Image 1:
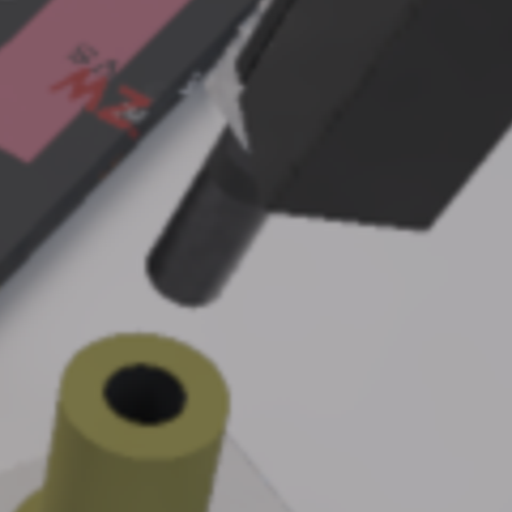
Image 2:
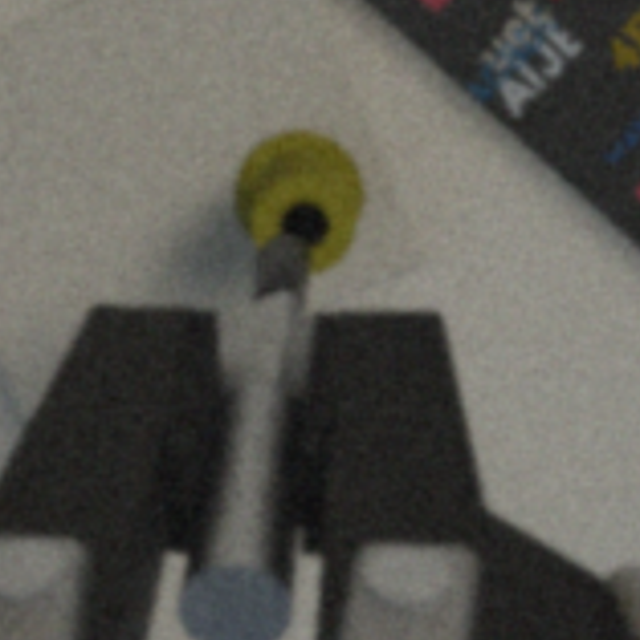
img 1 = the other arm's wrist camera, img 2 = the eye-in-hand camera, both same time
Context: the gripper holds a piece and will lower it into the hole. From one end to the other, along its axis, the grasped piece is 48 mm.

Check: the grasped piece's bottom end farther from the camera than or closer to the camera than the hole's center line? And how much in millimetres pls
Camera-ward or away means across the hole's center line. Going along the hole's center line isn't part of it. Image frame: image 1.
Closer, 2.0 mm
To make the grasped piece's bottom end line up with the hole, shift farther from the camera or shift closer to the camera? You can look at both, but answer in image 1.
Farther
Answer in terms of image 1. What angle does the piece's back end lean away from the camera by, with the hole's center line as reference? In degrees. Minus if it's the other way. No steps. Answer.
-1
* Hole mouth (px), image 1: (145, 394)
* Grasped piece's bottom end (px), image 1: (182, 276)
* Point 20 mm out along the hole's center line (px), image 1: (189, 160)
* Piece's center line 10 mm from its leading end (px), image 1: (251, 166)
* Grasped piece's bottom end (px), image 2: (285, 257)
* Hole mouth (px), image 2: (304, 225)
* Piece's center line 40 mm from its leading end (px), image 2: (246, 529)
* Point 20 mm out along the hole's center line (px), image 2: (312, 274)
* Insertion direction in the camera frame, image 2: [-0.07, -0.20, 0.98]
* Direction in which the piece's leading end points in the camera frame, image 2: [0.02, -0.42, 0.91]
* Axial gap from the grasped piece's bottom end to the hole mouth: 12.8 mm
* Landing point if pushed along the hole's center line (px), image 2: (282, 227)
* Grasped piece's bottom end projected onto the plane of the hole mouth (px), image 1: (154, 421)
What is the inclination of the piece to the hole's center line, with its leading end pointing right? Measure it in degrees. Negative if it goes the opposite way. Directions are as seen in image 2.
5
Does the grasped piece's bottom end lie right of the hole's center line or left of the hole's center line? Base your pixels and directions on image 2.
Left
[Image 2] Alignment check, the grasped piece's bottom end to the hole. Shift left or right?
Right
